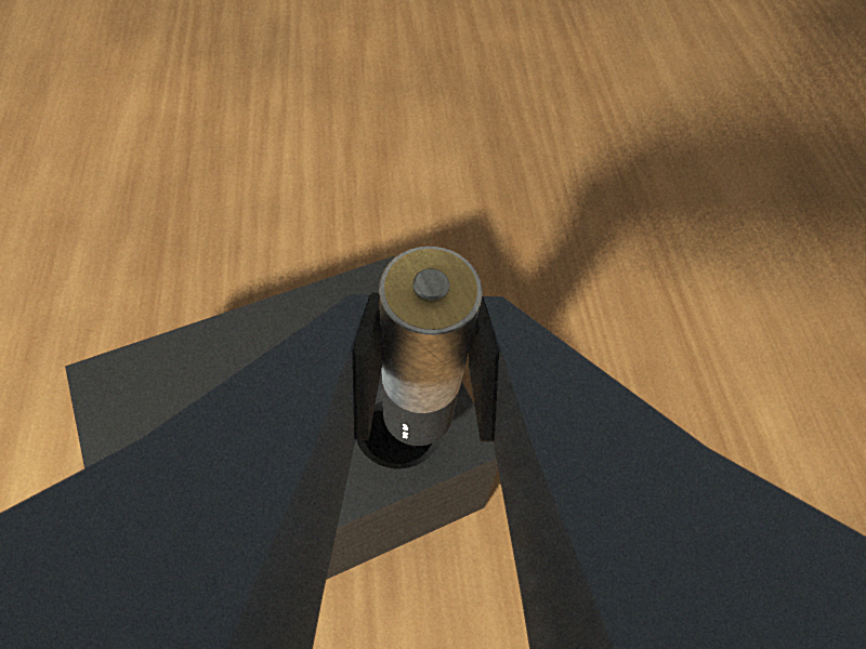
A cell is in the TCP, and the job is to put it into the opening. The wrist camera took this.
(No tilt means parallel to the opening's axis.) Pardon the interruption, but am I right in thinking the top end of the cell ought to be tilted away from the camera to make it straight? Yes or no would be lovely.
Yes
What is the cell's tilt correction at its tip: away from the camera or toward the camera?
The tip needs 5° toward the camera.
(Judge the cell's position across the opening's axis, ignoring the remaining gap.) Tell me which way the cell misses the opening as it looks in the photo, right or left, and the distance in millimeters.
Right, 4.0 millimeters
